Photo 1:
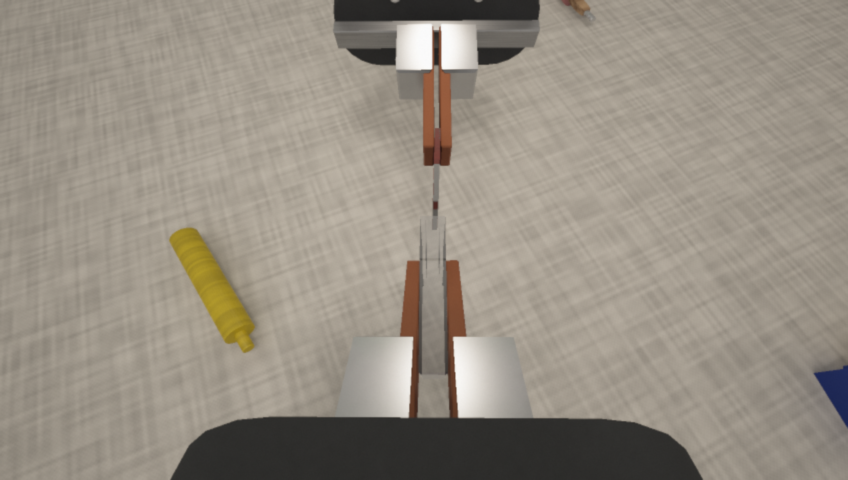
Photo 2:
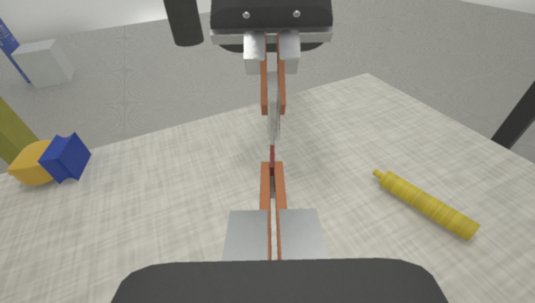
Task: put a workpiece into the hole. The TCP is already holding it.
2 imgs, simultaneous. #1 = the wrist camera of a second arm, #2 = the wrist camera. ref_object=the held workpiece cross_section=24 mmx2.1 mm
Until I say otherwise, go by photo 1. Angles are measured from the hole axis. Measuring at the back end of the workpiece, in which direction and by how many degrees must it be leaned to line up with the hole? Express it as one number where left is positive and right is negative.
+2°
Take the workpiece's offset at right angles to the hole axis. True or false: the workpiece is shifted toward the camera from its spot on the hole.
False
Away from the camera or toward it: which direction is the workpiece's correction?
Toward the camera.
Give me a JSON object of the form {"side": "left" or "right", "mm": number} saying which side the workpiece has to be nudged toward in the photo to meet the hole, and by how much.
{"side": "left", "mm": 0.9}
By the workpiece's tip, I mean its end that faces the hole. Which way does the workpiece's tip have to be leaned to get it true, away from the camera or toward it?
Away
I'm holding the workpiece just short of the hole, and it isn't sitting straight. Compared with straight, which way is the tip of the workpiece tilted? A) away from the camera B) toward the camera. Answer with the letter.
B
